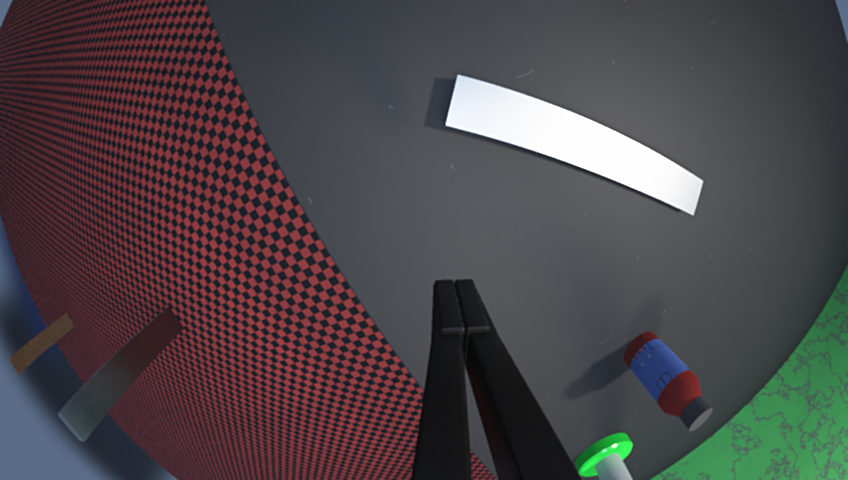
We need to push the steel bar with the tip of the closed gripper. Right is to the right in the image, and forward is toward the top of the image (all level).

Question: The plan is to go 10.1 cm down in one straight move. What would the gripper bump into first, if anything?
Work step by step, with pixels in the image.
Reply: Path of the gripper's tip: (453, 299) to (434, 220)
Height above the table: 11.3 cm to 1.3 cm
Nothing is in the way.
Answer: Nothing
